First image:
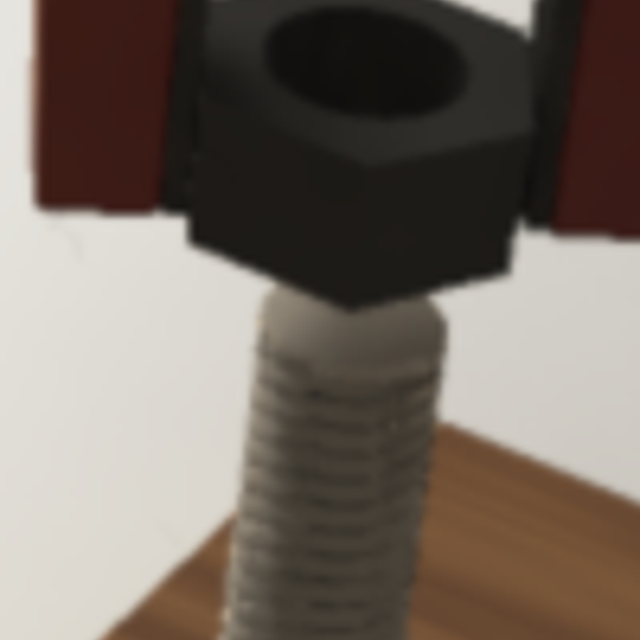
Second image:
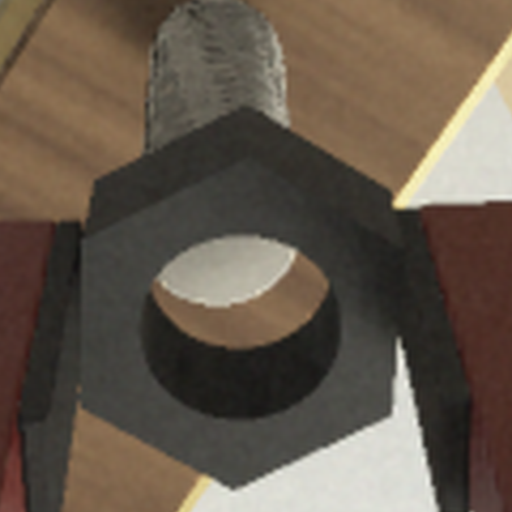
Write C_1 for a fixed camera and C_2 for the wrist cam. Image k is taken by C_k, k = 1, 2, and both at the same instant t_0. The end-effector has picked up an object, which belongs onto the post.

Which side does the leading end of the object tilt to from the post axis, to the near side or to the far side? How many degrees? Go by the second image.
0°

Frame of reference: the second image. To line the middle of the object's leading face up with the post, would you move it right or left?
Left

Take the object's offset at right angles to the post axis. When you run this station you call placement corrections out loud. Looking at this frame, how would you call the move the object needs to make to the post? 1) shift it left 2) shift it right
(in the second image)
1

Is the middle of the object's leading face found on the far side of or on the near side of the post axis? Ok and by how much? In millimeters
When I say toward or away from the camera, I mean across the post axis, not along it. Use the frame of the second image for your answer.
1.4 mm to the near side

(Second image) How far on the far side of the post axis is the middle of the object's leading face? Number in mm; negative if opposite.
-1.4
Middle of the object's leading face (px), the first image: [346, 210]
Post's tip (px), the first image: [354, 315]
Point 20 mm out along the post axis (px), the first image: [381, 102]
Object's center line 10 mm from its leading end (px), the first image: [360, 102]
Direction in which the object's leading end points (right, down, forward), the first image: [-0.16, 0.73, 0.67]
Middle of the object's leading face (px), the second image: [240, 263]
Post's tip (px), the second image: [218, 231]
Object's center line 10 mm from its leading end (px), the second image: [240, 311]
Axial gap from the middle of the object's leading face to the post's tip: 10.8 mm
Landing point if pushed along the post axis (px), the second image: [238, 217]
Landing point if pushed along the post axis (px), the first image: [332, 324]
